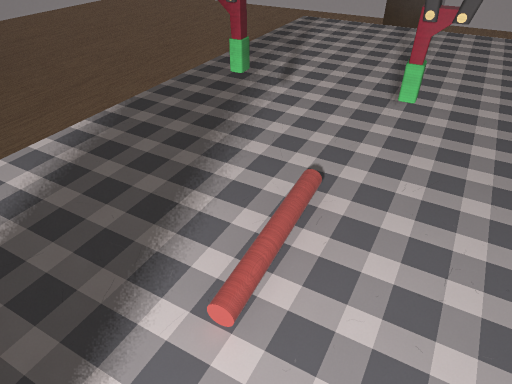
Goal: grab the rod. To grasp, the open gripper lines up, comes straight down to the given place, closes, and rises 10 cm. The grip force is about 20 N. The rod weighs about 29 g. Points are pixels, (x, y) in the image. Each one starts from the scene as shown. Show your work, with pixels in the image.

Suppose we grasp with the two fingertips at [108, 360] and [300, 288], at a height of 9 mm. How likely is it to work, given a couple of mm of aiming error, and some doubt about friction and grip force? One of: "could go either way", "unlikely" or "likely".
Way in: clear.
The fingers overlap it by 8 mm from their tips.
They only catch its edge, so the first finger pushes it aside.
Answer: unlikely

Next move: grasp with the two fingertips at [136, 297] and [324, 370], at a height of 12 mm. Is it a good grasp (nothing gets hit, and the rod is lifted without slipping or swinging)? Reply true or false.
Way in: clear.
Between the pads: nothing. They close 4 mm to the side of it.
Answer: false

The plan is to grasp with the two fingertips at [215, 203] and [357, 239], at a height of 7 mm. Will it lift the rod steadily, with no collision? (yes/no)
Way in: clear.
The fingers overlap it by 10 mm from their tips.
Width at the pads: 17 mm
Once gripped, the pads press on it head-on.
Weight: about 29 g
Center of mass: [275, 232], 15 mm horizontally from the middle of where it's gripped
The pads can hold that.
Answer: yes

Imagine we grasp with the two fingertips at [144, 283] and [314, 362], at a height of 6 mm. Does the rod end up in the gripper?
Way in: clear.
The fingers overlap it by 11 mm from their tips.
Width at the pads: 16 mm
Once gripped, the pads press on it head-on.
Weight: about 29 g
Center of mass: [275, 232], 72 mm horizontally from the middle of where it's gripped
The pads can hold that.
Answer: Yes

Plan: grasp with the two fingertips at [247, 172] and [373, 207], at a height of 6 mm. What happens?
Way in: clear.
The fingers overlap it by 11 mm from their tips.
Width at the pads: 16 mm
Once gripped, the pads press on it head-on.
Weight: about 29 g
Center of mass: [275, 232], 60 mm horizontally from the middle of where it's gripped
The pads can hold that.
Answer: It's held firmly, and lifts cleanly.

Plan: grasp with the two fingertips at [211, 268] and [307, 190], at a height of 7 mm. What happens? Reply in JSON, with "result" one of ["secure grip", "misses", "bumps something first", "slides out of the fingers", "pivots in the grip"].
Way in: a finger hits the rod at [306, 179].
Answer: {"result": "bumps something first"}
